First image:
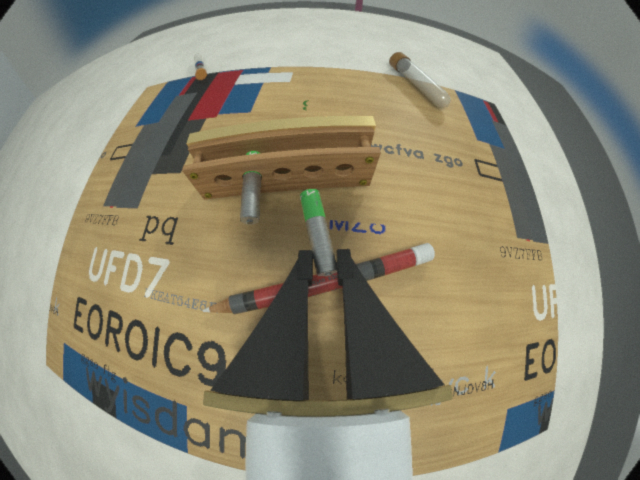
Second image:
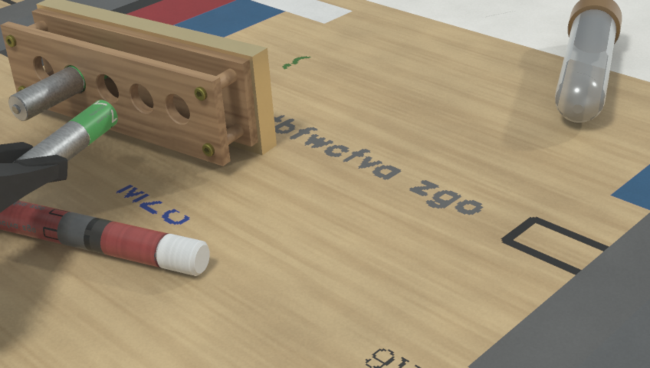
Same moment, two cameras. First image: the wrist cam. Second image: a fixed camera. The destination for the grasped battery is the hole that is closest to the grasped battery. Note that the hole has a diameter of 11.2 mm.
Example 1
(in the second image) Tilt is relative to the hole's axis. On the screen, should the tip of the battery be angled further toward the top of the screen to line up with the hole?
No
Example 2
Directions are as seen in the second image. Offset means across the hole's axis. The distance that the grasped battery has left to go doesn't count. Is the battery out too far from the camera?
Yes
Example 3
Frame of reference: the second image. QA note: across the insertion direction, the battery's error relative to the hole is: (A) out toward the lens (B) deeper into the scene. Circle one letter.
B
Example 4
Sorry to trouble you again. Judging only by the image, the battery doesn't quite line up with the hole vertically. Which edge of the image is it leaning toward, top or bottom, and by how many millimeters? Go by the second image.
Top, 2 mm
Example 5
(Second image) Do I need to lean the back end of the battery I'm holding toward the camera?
No.
